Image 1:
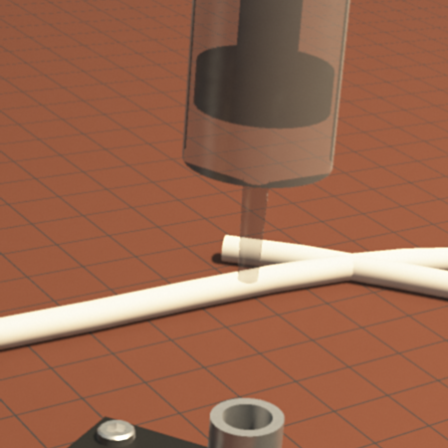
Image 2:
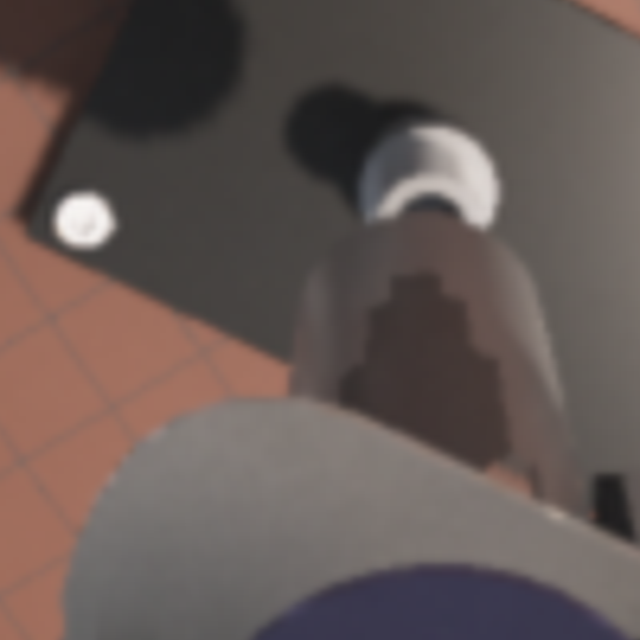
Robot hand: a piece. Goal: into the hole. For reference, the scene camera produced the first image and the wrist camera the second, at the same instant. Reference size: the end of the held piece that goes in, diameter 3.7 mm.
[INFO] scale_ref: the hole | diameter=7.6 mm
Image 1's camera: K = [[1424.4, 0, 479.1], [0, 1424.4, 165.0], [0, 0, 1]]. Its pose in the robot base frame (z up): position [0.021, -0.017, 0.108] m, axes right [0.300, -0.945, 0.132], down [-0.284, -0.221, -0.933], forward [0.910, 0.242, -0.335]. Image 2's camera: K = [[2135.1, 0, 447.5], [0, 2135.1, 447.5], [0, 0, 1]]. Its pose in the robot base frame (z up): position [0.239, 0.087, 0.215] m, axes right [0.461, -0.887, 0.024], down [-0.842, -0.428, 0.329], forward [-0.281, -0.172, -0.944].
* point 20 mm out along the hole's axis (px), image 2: (434, 275)
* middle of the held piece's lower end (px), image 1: (247, 279)
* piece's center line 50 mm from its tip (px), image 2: (424, 449)
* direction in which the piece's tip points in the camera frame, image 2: [-0.02, -0.33, 0.94]
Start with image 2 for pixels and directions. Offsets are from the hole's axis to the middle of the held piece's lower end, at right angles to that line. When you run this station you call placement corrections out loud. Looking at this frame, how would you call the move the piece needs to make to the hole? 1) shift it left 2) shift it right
2
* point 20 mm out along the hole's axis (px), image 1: (258, 297)
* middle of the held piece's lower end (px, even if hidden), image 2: (417, 275)
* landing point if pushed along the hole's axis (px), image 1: (236, 414)
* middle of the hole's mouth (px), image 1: (247, 416)
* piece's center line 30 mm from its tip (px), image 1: (264, 83)
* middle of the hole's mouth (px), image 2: (430, 227)
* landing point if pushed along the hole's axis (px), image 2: (414, 221)
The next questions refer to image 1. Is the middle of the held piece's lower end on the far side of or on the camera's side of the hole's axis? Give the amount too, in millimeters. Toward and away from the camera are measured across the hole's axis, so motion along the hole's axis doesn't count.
far side, 0.5 mm
